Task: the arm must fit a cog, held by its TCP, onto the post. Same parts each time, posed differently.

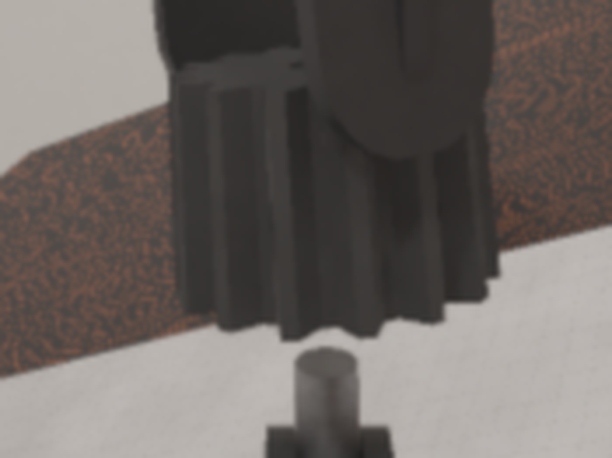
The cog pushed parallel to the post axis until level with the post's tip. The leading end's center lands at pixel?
[338, 361]

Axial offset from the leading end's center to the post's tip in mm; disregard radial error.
9.3 mm

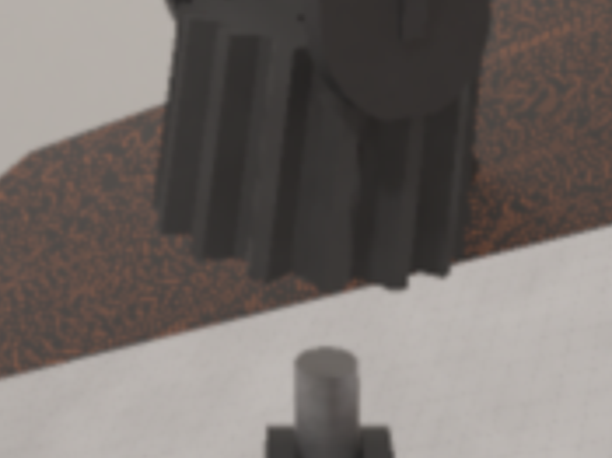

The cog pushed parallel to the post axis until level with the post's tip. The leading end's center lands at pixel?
[307, 345]

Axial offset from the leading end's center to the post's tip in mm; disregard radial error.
14.0 mm

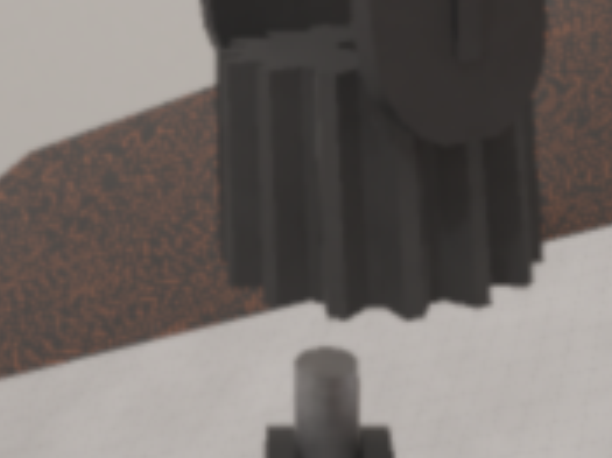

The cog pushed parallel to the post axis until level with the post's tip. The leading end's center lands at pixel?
[381, 358]

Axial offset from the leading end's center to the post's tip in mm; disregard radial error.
11.5 mm

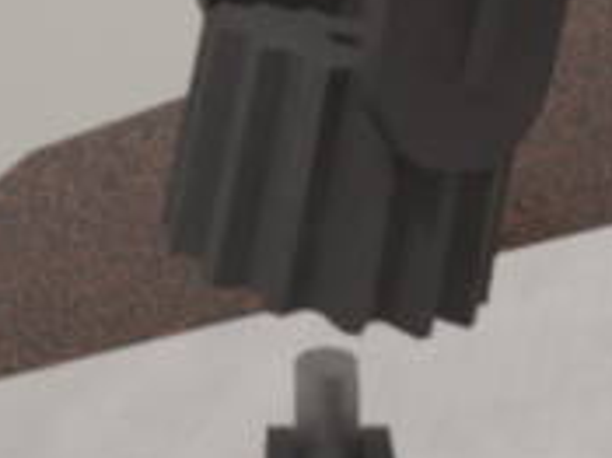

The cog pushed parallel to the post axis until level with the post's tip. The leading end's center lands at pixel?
[322, 376]

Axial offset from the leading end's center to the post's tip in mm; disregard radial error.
12.9 mm

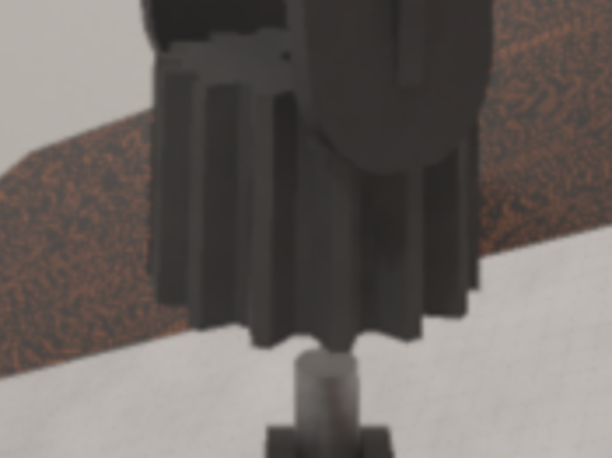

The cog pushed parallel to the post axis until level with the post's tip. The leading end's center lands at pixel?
[313, 374]

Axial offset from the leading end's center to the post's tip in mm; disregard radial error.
10.9 mm

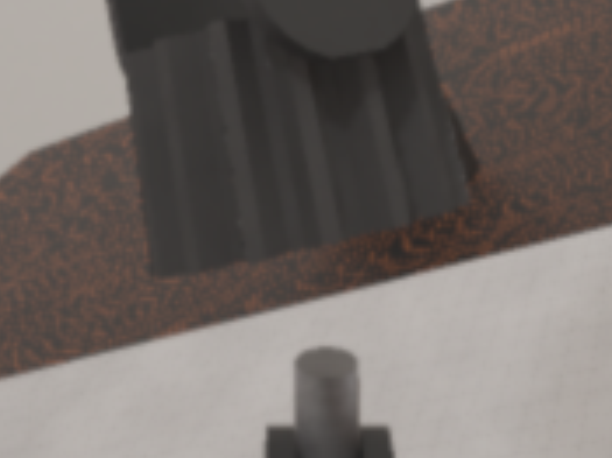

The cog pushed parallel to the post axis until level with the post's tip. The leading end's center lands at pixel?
[312, 366]

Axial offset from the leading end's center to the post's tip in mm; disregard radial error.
13.9 mm

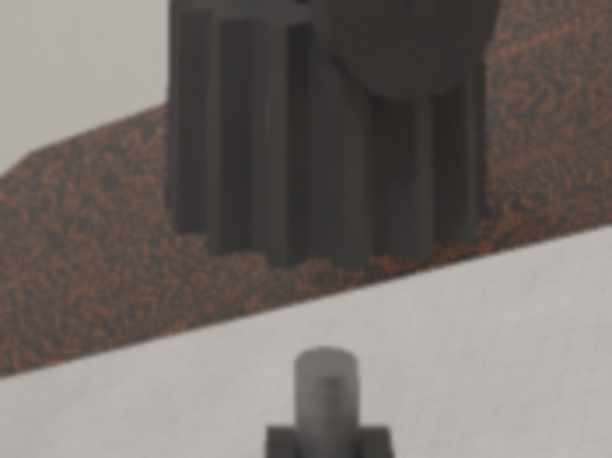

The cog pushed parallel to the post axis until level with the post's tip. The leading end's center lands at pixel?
[326, 361]

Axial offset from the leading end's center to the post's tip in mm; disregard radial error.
17.1 mm

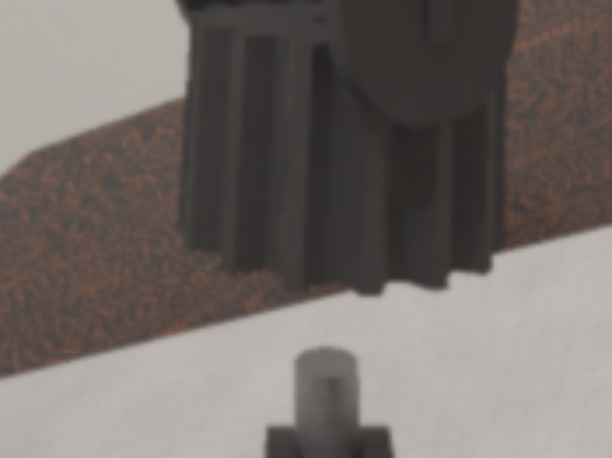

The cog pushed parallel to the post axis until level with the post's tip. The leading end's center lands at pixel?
[340, 364]

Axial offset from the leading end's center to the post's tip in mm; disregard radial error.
14.5 mm
